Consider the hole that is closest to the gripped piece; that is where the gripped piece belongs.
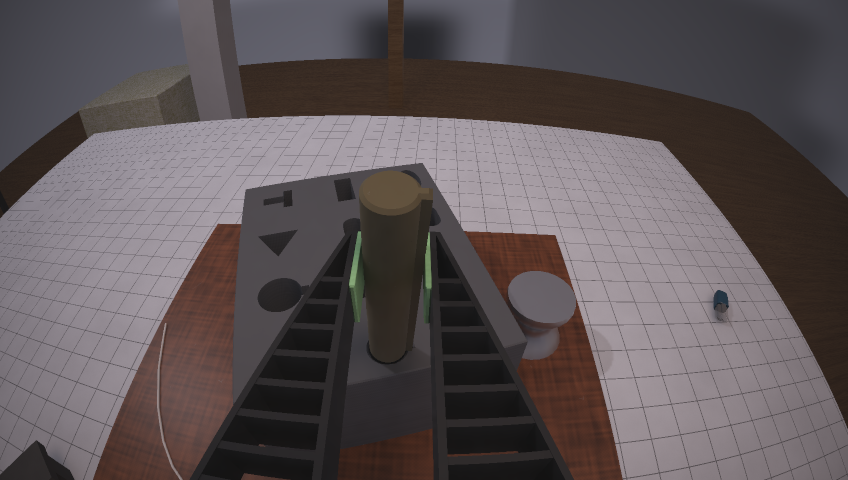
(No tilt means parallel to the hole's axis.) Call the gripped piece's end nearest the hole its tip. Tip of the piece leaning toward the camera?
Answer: No
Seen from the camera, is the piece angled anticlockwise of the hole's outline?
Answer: No
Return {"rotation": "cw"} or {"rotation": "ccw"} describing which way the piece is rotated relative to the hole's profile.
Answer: {"rotation": "cw"}
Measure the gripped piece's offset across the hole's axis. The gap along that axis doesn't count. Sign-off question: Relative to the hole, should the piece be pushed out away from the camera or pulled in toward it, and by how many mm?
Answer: Out away from the camera, 1.4 mm
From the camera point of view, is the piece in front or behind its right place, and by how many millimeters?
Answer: In front, 1.4 mm
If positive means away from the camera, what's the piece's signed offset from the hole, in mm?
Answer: -1.4 mm
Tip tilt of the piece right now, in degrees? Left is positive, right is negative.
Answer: +2°
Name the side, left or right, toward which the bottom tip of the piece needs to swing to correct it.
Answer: right
